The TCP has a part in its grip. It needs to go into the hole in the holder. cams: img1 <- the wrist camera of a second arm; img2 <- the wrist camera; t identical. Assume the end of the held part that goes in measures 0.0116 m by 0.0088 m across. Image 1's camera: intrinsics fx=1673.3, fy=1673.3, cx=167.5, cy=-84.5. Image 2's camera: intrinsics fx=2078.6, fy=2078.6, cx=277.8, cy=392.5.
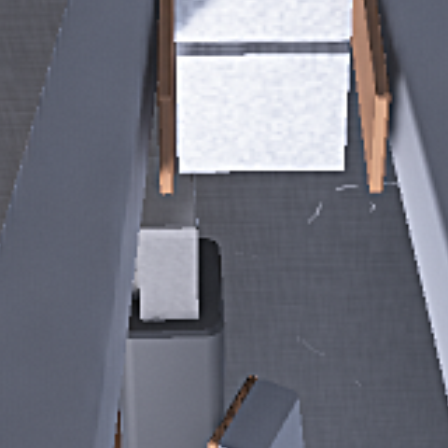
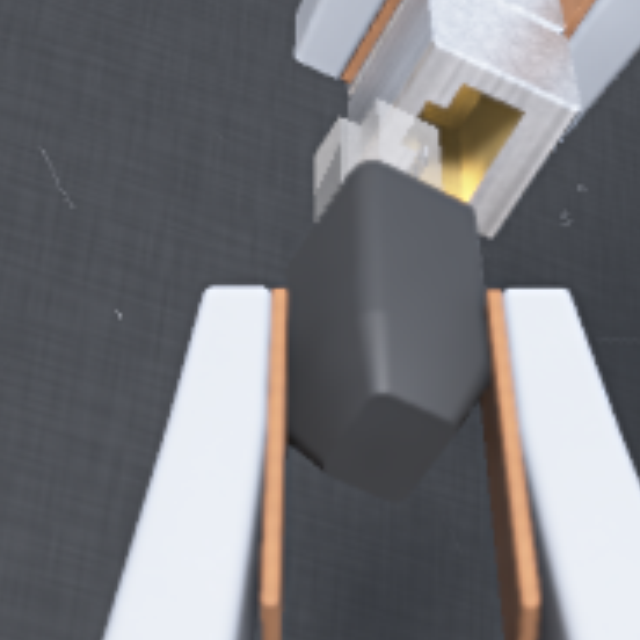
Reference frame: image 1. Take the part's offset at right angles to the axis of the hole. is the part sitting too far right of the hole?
no
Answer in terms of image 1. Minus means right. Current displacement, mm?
10.3 mm
